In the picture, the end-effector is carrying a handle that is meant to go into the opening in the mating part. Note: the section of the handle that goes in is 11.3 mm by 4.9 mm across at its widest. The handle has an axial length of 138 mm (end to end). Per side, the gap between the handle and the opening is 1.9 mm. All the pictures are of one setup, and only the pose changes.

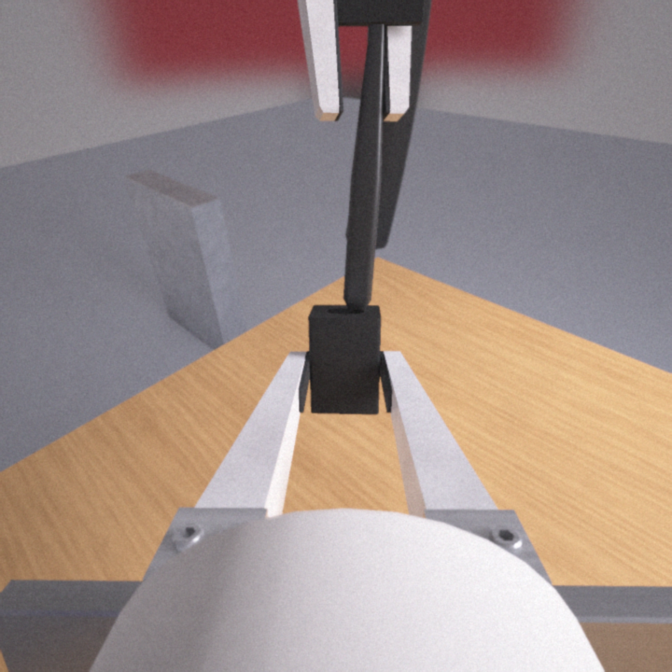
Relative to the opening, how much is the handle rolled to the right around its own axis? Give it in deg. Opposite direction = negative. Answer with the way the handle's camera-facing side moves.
-7

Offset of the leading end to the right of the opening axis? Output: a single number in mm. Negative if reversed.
4

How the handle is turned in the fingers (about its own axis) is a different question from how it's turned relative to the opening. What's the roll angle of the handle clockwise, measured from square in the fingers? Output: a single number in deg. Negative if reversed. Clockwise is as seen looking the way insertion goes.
23

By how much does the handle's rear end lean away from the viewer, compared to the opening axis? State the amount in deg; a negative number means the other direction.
2

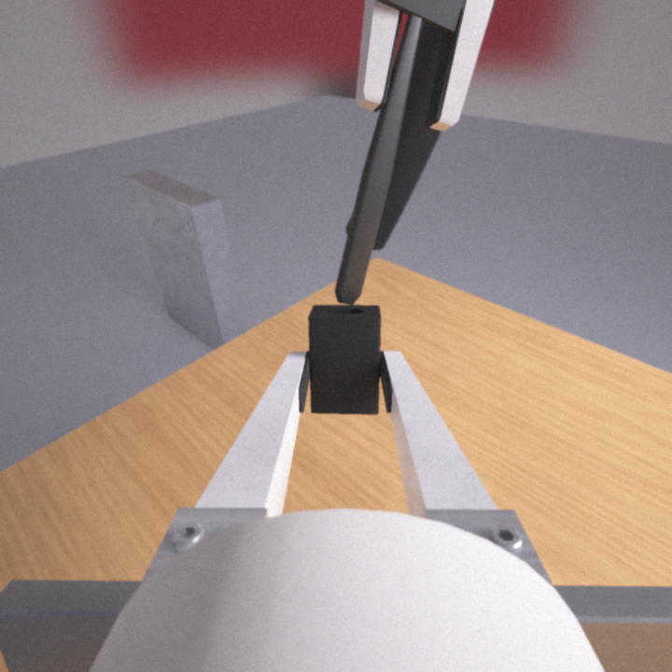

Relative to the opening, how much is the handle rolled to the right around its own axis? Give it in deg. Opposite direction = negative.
26

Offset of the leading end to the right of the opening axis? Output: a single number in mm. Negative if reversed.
0

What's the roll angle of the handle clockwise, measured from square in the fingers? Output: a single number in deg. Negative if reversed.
-11

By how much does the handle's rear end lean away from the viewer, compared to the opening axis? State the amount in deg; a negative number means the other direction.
-2

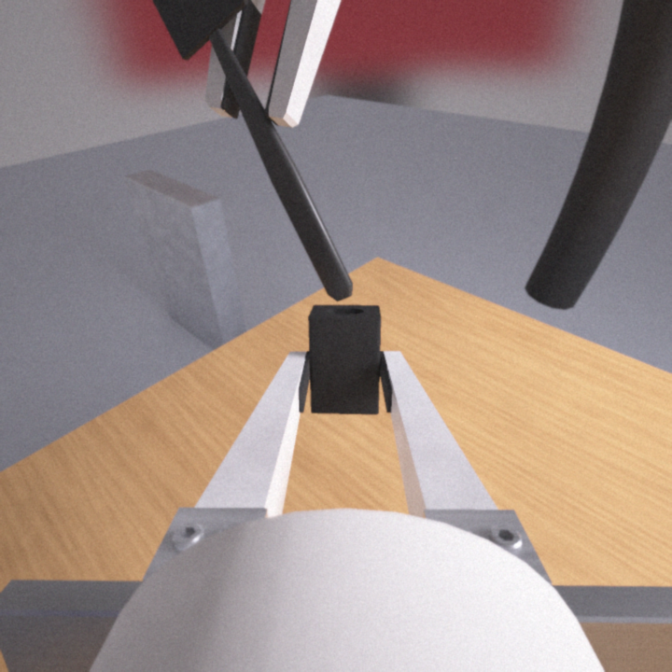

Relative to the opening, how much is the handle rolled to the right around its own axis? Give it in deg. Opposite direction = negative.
-21

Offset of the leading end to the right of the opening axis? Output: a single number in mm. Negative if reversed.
0

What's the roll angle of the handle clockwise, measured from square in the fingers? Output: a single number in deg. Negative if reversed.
-2

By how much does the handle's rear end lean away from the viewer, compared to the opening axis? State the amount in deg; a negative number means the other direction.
2

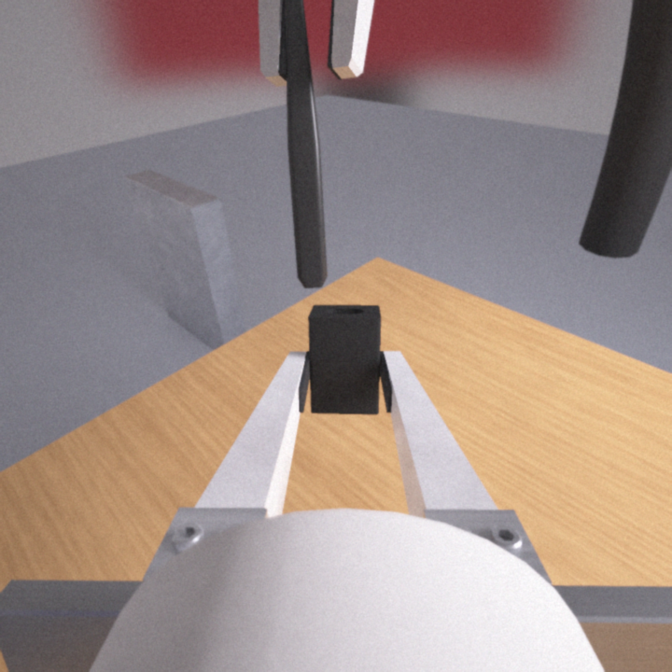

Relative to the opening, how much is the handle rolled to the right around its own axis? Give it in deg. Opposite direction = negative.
2

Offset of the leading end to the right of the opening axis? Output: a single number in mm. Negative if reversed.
-12

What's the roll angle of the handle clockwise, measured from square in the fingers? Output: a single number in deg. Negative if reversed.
-22

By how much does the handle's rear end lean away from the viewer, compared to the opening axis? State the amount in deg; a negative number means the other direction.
2

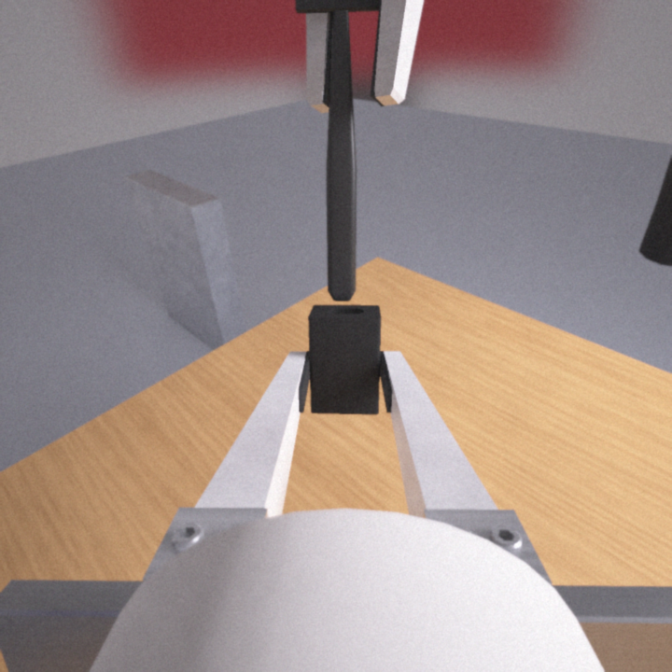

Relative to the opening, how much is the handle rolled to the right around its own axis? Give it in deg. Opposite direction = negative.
0

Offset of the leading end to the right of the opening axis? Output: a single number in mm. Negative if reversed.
-1

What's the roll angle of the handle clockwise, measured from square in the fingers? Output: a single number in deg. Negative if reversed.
-27

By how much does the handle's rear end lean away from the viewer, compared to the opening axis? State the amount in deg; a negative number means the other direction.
0

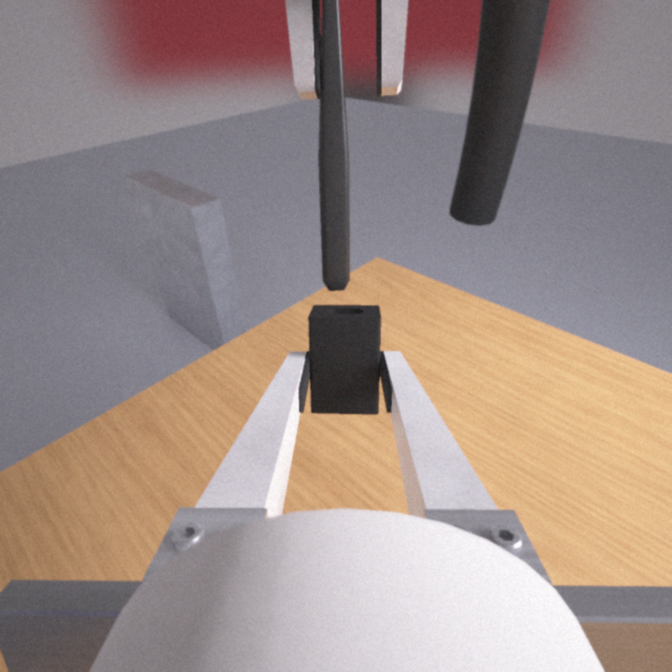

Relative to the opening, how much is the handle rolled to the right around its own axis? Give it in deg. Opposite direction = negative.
10

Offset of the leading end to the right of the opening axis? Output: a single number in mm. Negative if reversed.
-4

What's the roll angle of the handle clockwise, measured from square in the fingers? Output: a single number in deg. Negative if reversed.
-11

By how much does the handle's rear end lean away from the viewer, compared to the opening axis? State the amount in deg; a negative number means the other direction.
-6

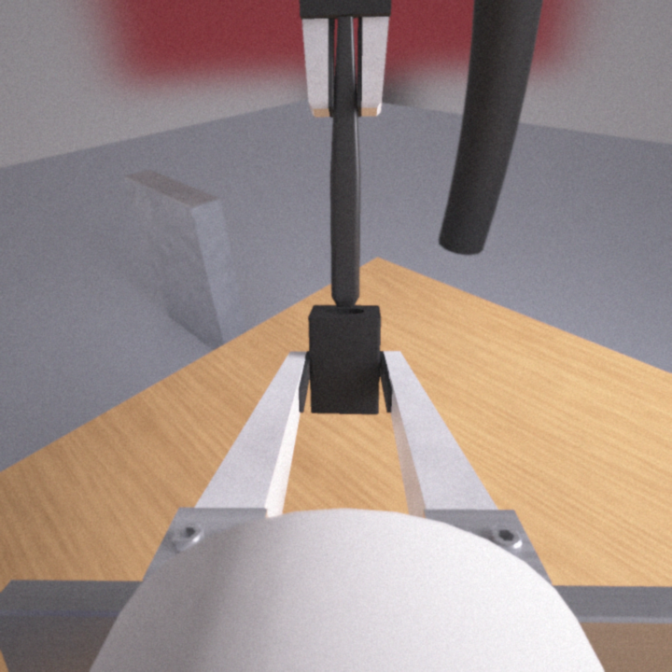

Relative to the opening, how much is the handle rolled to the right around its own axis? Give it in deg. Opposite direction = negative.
0

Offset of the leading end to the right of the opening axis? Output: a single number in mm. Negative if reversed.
0

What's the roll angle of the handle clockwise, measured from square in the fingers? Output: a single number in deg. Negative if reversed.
0

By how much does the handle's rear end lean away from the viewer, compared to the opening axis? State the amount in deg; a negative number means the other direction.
0

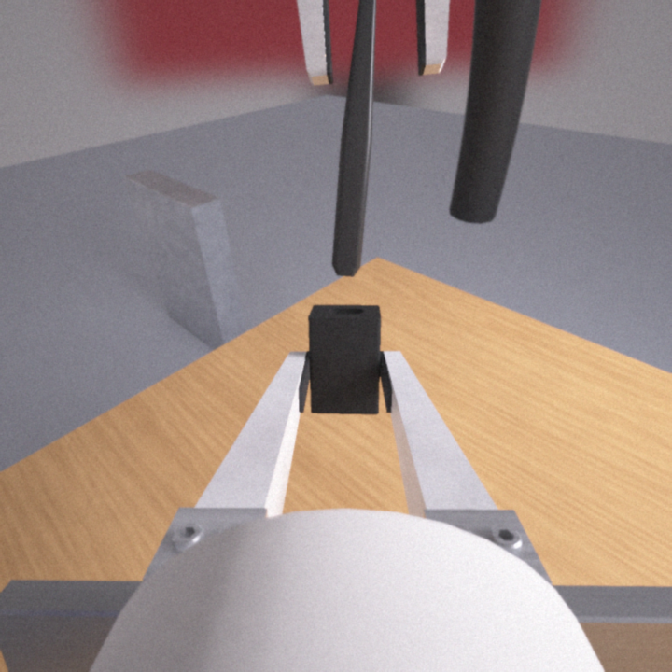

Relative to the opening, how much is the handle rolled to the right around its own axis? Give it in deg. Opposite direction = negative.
0

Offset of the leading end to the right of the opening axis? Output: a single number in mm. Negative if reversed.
0

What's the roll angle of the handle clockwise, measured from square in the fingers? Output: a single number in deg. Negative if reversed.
0

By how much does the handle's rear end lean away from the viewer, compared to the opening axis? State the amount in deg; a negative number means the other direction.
3
